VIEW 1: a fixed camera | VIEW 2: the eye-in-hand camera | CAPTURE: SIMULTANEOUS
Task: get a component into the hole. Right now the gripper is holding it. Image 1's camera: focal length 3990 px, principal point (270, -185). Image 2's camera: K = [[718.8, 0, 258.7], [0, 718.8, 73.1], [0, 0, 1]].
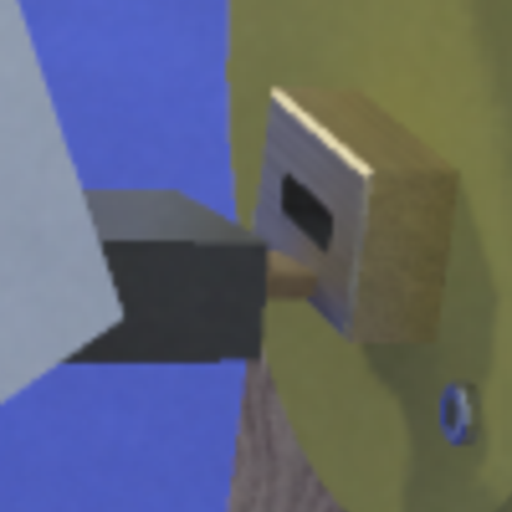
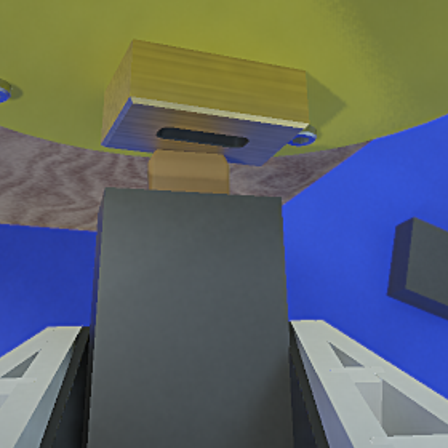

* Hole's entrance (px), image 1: (306, 212)
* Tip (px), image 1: (295, 273)
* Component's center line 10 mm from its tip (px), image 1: (152, 273)
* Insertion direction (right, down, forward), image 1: [0.93, 0.04, 0.36]
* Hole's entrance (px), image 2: (203, 138)
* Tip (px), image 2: (189, 155)
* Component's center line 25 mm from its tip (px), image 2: (186, 418)
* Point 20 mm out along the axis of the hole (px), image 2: (203, 349)
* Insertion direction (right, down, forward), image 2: [-0.04, -0.88, 0.48]
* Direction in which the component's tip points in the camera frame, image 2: [-0.04, -0.88, 0.48]
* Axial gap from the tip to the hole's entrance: 0 mm
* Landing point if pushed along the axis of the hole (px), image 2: (189, 153)
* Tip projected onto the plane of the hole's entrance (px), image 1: (297, 273)
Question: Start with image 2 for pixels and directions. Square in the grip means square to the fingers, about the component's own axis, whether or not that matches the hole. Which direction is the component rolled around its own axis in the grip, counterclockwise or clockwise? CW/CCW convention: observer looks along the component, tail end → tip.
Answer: Clockwise
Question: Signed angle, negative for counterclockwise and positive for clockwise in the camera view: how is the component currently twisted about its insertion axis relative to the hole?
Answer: -8°
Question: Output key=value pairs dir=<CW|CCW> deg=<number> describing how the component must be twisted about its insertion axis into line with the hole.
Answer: dir=CW deg=8
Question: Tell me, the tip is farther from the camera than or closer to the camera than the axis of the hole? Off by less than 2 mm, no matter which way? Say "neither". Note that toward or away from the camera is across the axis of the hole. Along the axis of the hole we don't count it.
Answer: Farther
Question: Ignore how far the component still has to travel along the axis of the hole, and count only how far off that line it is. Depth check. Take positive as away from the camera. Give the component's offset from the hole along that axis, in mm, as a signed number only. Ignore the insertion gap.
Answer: +4
